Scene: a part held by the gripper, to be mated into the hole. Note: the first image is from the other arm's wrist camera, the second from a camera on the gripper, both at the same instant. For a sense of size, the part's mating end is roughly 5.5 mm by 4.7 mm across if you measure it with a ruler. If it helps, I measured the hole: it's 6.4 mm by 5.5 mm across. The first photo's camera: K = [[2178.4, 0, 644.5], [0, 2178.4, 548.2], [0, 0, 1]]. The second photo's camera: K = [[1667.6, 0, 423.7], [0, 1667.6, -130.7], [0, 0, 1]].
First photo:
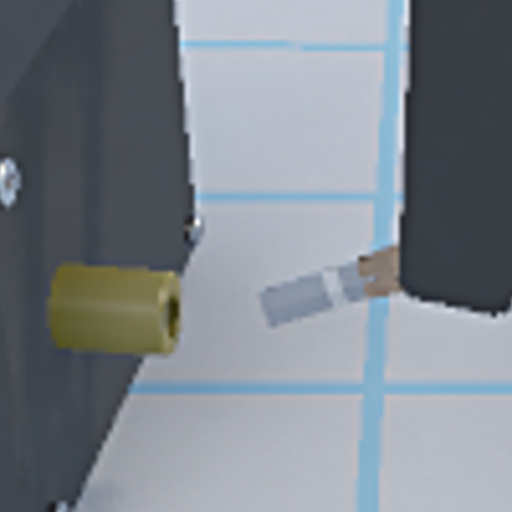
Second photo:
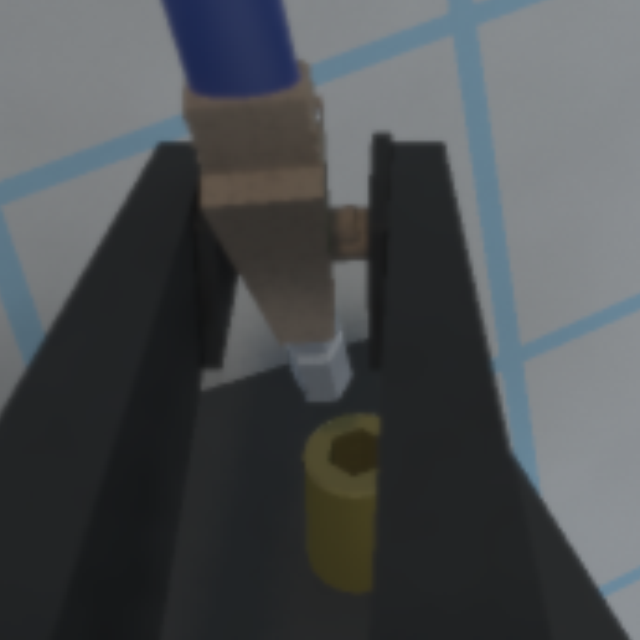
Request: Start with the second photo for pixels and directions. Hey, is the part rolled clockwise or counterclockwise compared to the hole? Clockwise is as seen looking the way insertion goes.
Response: Clockwise
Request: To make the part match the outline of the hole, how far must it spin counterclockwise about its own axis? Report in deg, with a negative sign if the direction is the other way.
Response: 22
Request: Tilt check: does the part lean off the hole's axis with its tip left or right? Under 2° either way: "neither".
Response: Right
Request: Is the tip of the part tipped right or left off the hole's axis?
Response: Right
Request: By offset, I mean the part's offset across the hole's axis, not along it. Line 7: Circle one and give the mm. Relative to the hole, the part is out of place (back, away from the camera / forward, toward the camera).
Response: Forward, toward the camera, 1.1 mm
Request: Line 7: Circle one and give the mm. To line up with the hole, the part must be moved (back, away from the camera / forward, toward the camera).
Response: Back, away from the camera, 1.1 mm
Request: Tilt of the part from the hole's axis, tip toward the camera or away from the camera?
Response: Away
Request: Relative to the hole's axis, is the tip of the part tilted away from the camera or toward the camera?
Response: Away
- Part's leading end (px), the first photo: (265, 308)
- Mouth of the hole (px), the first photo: (172, 314)
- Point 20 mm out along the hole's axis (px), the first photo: (329, 327)
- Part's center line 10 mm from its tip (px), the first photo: (340, 285)
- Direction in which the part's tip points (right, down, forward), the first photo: [-0.96, 0.28, 0.05]
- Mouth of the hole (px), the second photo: (357, 451)
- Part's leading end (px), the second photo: (324, 379)
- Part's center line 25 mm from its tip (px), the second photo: (290, 255)
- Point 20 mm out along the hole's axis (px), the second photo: (354, 300)
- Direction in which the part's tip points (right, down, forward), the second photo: [0.07, 0.65, 0.75]
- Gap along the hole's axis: 11.2 mm
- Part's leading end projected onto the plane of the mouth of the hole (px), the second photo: (327, 461)
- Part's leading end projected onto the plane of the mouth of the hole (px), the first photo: (178, 301)
